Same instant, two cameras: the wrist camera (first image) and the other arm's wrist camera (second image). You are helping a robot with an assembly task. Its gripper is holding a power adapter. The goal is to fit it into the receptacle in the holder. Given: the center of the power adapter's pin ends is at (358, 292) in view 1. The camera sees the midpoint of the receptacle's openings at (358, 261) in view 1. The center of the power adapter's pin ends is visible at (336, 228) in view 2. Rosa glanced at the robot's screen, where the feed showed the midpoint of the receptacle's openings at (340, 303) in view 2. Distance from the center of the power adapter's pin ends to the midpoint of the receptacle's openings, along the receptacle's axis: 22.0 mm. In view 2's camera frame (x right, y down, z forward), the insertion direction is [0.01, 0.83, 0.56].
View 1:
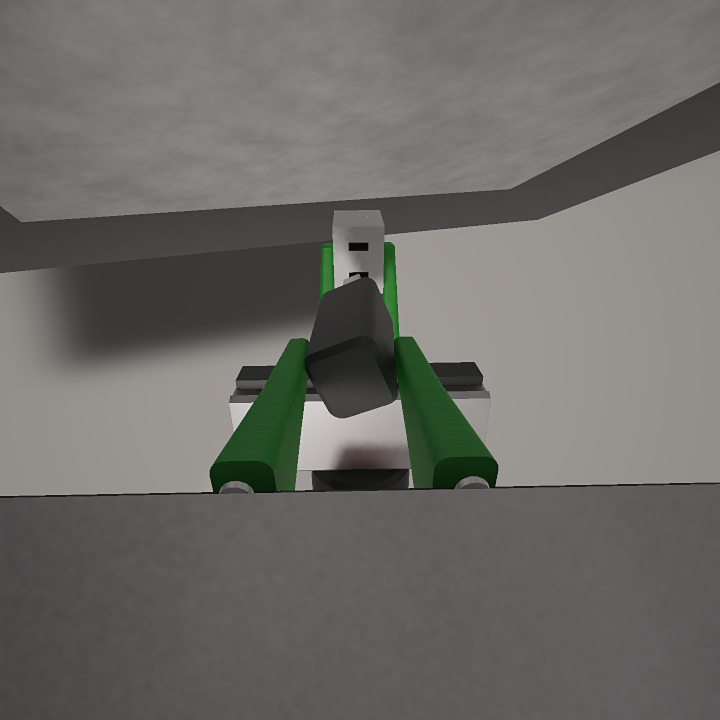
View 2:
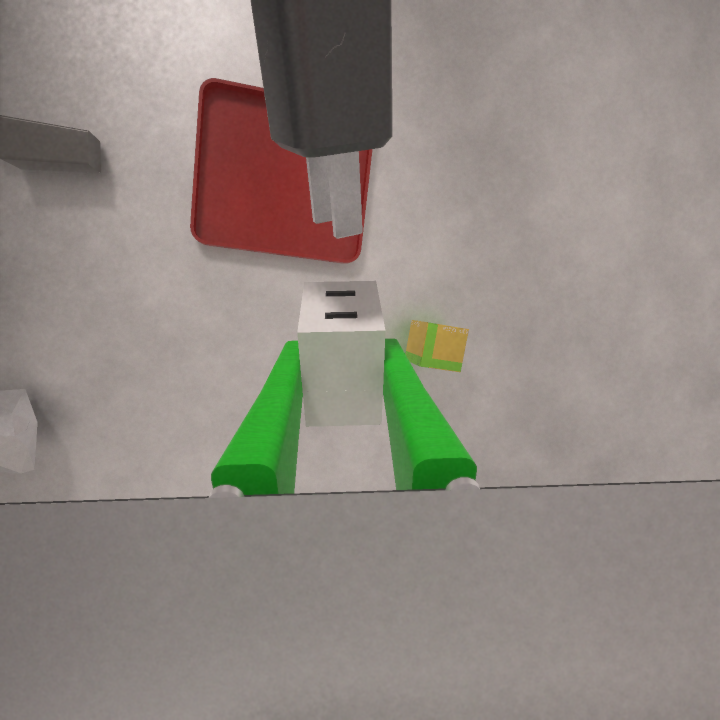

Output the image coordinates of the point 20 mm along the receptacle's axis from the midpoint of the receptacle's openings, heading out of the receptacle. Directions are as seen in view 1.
(359, 278)

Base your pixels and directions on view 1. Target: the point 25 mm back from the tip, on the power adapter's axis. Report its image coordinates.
(356, 320)

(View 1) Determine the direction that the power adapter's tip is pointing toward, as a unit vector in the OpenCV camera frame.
[0.04, -0.51, 0.86]

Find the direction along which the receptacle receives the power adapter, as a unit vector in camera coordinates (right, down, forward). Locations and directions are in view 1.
[-0.01, -0.51, 0.86]

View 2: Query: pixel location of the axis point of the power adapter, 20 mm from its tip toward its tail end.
(329, 131)

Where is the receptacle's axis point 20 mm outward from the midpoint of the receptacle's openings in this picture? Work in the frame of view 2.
(338, 229)

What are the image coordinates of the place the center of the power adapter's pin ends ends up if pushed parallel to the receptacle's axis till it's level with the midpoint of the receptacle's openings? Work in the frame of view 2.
(339, 312)

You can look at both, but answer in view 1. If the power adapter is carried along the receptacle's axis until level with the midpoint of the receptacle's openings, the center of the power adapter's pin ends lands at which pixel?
(357, 273)

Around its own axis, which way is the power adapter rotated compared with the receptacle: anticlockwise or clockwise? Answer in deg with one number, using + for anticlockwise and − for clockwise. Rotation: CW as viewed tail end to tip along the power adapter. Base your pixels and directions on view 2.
23

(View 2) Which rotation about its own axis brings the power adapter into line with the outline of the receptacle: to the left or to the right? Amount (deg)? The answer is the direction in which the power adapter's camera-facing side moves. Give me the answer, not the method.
23° left

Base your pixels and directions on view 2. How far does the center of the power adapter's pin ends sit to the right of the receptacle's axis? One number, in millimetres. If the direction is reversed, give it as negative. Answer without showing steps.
-0.5

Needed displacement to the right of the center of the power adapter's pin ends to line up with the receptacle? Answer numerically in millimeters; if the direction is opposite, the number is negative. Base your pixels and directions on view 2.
0.5

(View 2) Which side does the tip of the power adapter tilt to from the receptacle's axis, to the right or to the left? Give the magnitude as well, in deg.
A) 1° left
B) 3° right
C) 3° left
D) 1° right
B

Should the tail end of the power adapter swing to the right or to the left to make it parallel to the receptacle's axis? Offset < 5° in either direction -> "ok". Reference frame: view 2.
ok

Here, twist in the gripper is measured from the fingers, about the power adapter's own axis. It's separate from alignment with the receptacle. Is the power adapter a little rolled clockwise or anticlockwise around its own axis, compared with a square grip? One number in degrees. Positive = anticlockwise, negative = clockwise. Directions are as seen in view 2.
23

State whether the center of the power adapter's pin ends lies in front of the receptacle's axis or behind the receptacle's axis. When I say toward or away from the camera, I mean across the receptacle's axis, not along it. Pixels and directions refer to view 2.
in front

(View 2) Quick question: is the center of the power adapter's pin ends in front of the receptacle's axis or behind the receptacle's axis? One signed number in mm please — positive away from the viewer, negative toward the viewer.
-5.0
